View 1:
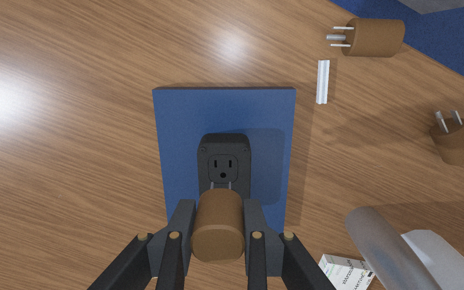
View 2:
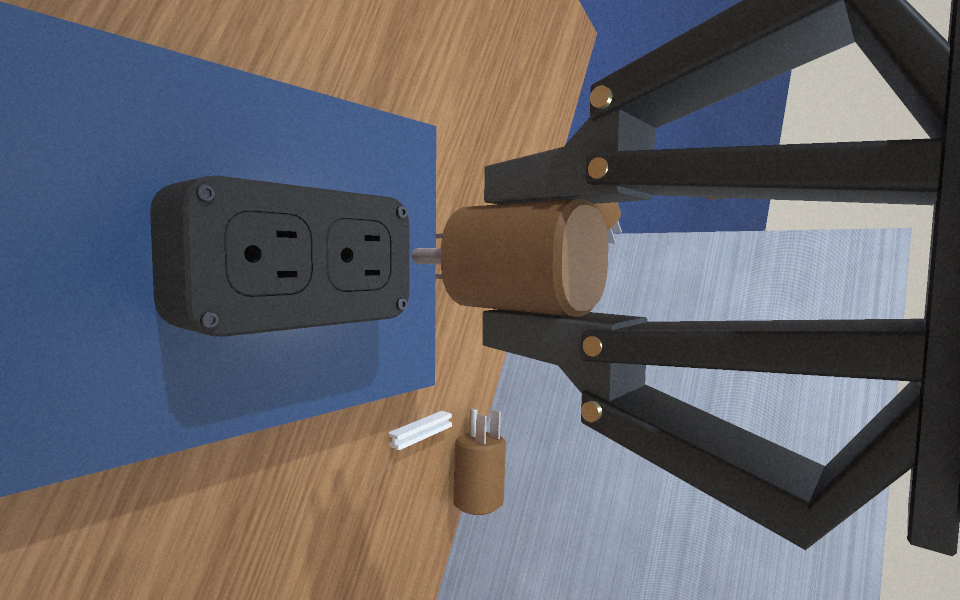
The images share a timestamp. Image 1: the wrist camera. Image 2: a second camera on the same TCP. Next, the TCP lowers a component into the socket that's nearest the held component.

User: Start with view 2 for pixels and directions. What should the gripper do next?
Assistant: It's lined up and straight, so slide it straight in.
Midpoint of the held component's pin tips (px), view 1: (221, 191)
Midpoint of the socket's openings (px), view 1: (223, 169)
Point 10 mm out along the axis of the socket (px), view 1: (222, 174)
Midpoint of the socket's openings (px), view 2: (360, 255)
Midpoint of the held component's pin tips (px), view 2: (430, 256)
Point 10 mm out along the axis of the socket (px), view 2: (378, 255)
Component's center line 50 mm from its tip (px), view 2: (569, 258)
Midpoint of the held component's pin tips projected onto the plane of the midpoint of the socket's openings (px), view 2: (360, 255)
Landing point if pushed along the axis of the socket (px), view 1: (223, 169)
